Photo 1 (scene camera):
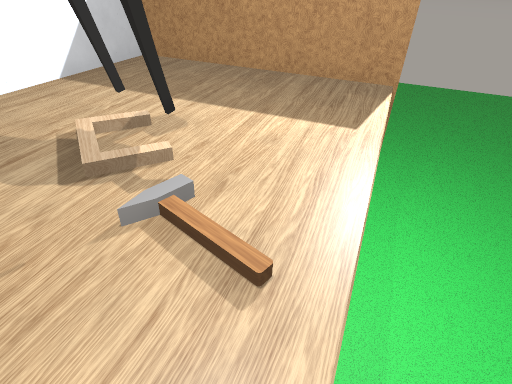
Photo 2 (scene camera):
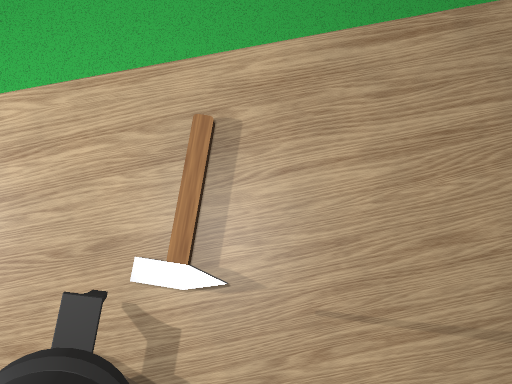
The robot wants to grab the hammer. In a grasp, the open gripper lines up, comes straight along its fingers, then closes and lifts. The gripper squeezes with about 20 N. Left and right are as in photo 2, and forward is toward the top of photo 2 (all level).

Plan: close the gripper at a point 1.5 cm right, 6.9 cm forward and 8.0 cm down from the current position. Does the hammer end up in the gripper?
Yes.
